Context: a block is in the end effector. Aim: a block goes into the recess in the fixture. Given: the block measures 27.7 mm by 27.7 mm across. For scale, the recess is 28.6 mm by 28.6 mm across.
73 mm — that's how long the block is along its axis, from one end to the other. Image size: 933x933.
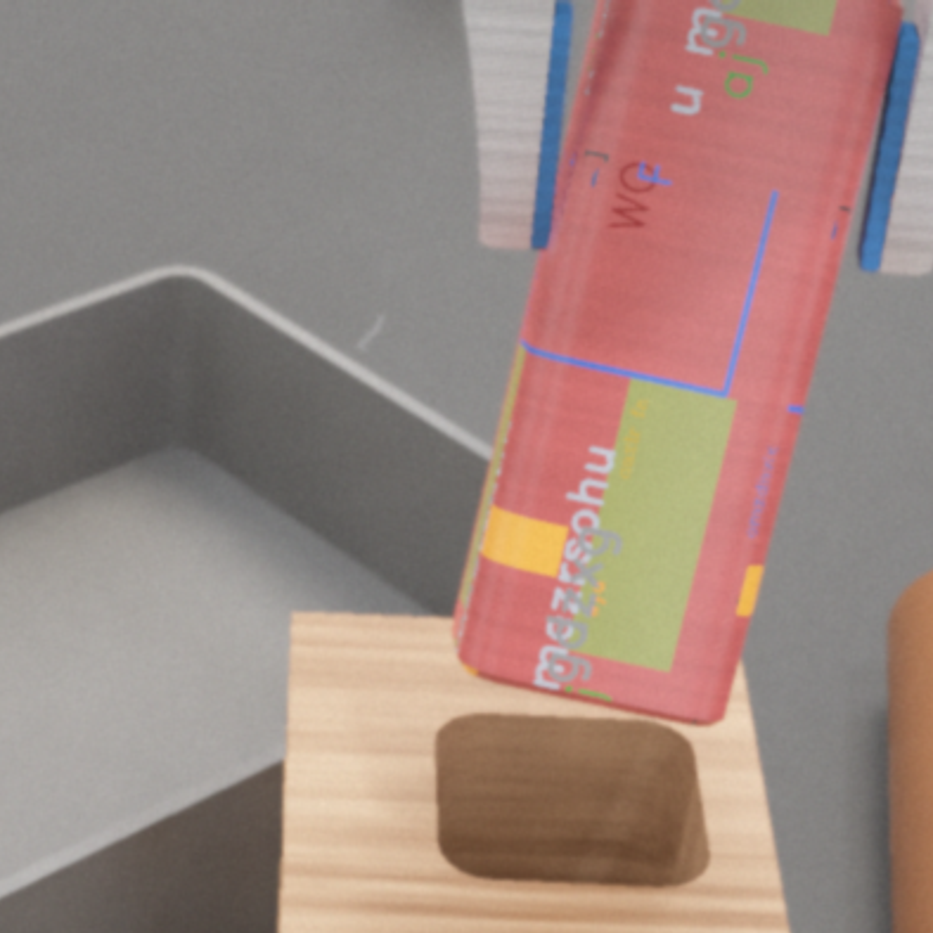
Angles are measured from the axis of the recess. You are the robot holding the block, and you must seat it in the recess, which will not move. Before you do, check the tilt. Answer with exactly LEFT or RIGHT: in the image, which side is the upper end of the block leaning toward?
RIGHT
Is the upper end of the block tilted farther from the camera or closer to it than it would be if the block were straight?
farther
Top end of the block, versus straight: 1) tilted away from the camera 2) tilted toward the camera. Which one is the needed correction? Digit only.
2
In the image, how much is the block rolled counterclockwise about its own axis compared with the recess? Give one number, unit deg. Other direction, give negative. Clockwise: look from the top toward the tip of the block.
-3
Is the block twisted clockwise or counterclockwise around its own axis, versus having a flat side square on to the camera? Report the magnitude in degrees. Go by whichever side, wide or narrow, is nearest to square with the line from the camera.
Counterclockwise, 7 degrees
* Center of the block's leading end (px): (582, 681)
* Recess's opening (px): (569, 796)
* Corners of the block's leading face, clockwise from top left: (456, 634), (688, 685), (718, 732), (466, 677)
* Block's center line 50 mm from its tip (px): (697, 204)
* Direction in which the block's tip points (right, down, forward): [-0.21, 0.96, 0.20]
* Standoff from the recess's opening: 15.3 mm
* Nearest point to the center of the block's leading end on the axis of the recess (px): (583, 683)
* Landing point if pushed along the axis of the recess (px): (568, 795)
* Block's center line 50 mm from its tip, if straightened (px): (634, 252)
